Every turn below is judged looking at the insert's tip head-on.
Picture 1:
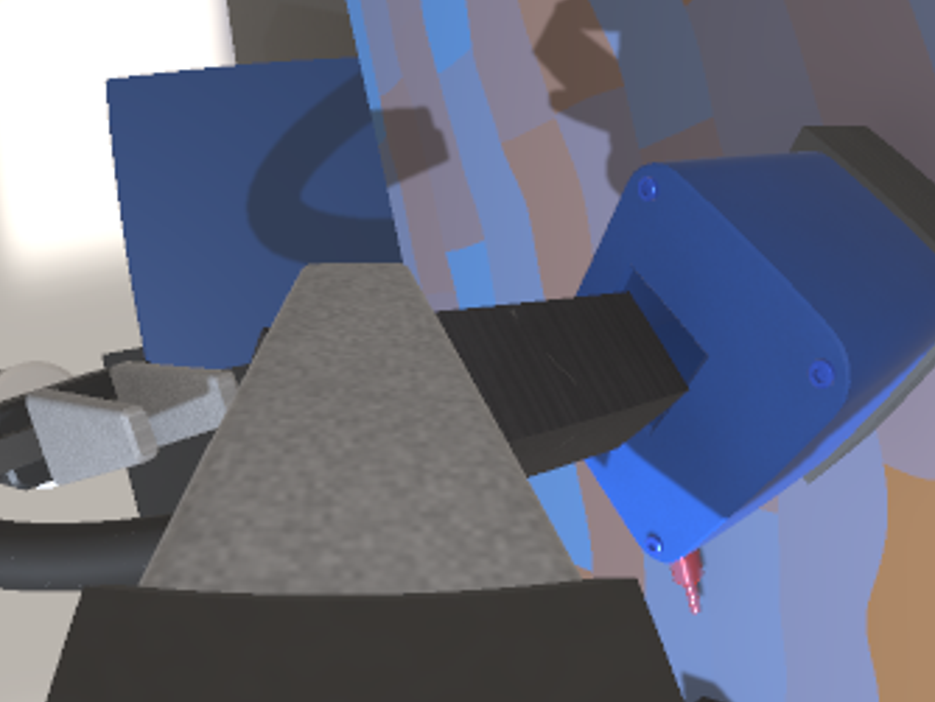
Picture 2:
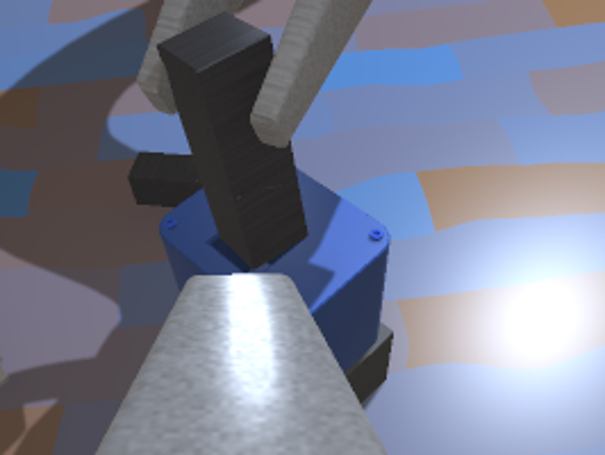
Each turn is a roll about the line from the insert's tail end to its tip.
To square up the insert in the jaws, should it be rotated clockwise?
Yes
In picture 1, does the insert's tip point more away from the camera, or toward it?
Away
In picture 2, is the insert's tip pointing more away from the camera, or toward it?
Away
